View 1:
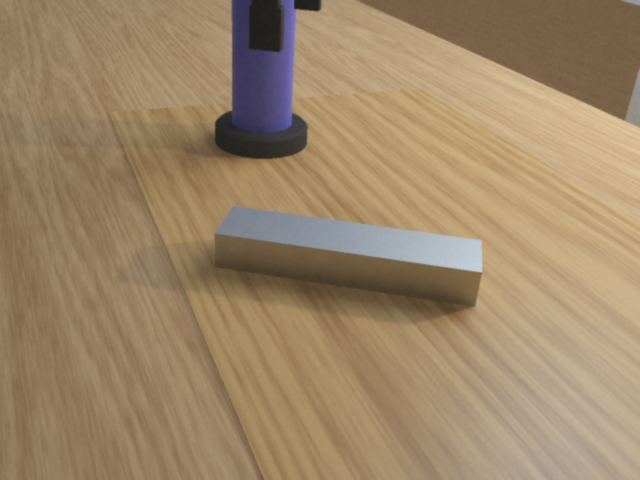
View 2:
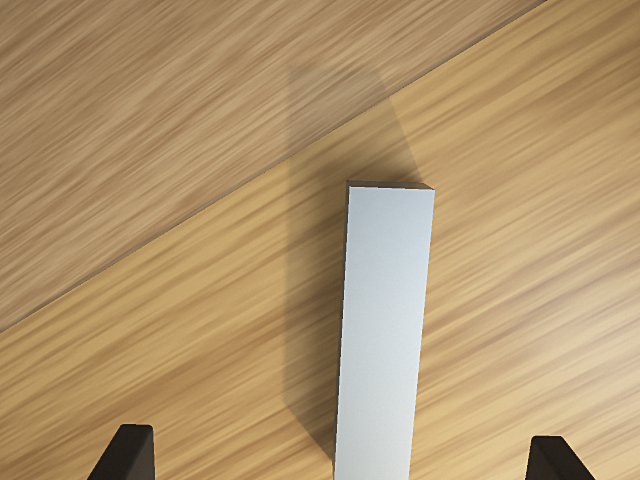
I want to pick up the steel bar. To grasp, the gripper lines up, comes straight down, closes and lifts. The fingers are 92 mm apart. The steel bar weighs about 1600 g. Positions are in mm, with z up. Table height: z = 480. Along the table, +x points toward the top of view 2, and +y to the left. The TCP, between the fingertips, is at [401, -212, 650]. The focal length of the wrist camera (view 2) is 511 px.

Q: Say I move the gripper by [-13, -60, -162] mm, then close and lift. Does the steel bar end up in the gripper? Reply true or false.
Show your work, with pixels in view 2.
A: Open fingertips: [351, 287] and [514, 292]
Their height above the table: 8 mm
Way in: a finger hits the steel bar at [352, 310].
Answer: false
